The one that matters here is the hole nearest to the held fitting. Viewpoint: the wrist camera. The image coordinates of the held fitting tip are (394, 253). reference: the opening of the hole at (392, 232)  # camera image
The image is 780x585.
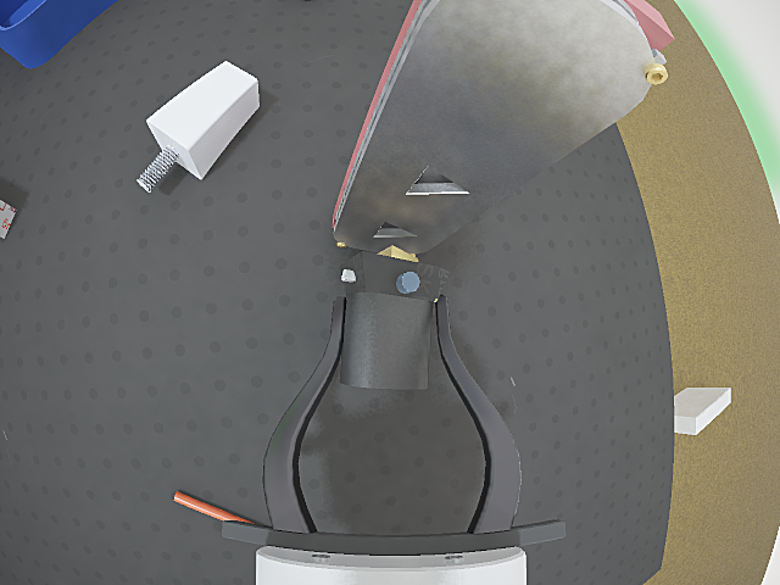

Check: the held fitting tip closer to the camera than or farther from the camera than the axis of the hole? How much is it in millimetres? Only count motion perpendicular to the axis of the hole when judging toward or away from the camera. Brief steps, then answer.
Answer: Tip at (394, 253), hole at (392, 232)
Gap along the axis ≈ 11.0 mm
Pushed straight in, it lands at (396, 227)
Its miss has a component of 4.7 px closer to the camera
Scale that way ≈ 0.81 px/mm
Offset = 4.7 / 0.81 = 5.8 mm
So: closer, 5.8 mm
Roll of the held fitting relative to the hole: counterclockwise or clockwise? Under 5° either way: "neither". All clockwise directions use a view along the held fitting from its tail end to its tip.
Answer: clockwise
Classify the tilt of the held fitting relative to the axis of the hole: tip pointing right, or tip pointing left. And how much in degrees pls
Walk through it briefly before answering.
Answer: Tip at (394, 253)
50 mm back along its center line: (384, 379)
If it were straight, that would be at (384, 379)
The difference has a component of 0.0 px left
At about 2.6 px/mm, that's 0.0 / 2.6 = 0.0 mm
Its tail end leans asin(0.0 / 50) = 0° that way
So: 0°
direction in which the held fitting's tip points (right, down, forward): [0.08, -0.98, 0.19]
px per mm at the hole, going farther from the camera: 0.8
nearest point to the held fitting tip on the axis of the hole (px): (390, 256)
